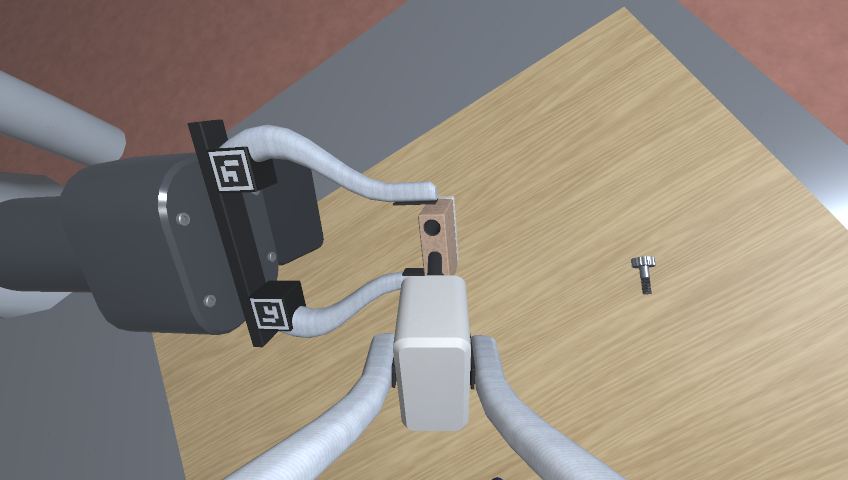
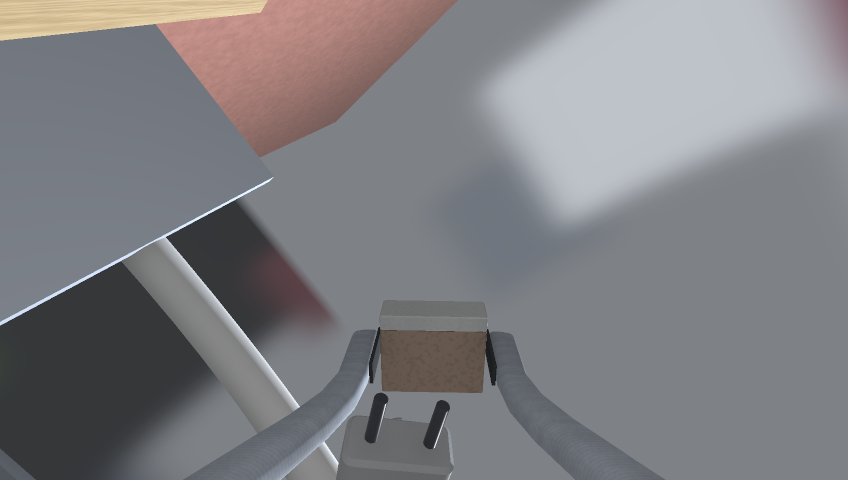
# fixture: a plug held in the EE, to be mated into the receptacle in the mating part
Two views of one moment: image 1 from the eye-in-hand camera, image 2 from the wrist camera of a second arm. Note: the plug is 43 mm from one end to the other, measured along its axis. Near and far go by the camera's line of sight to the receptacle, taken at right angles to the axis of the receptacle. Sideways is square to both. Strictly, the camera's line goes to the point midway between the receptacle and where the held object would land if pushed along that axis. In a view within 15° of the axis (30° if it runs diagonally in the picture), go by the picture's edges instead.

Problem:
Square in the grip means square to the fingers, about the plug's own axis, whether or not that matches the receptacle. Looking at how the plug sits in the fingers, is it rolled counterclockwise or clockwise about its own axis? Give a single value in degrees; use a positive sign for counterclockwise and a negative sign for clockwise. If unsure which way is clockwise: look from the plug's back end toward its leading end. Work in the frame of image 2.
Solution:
2

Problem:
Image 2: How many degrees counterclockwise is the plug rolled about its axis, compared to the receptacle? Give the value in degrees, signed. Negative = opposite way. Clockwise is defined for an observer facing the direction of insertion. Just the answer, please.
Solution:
-5

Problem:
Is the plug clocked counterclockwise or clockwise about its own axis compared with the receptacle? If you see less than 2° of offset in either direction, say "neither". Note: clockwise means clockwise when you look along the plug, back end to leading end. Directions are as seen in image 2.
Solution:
Clockwise

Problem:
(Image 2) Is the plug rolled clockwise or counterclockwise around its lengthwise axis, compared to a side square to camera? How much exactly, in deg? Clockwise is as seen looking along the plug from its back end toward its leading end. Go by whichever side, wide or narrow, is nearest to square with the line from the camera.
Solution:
Clockwise, 15°

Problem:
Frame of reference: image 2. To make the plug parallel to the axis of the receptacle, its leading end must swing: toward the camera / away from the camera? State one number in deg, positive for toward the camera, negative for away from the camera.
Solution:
-9

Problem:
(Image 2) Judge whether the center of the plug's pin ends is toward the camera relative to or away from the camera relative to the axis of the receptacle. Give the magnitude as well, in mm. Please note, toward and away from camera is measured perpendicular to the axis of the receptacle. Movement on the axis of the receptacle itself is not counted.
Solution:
Away, 2 mm

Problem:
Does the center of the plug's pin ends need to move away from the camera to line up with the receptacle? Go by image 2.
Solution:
No

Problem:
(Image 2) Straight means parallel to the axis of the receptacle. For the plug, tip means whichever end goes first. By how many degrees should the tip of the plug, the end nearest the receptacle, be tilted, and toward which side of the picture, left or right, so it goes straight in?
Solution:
13° to the left

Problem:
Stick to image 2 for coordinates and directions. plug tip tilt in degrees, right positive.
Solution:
13
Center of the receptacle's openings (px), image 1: [434, 253]
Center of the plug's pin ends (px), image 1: [435, 279]
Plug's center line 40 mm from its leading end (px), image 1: [433, 381]
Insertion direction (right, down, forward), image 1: [0.18, -0.36, 0.92]
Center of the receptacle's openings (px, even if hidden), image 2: [432, 382]
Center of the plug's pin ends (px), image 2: [412, 401]
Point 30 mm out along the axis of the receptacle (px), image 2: [431, 461]
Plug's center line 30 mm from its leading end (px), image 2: [393, 462]
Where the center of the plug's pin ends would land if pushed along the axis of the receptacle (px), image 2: [412, 378]
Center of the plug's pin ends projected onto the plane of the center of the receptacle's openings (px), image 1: [439, 268]
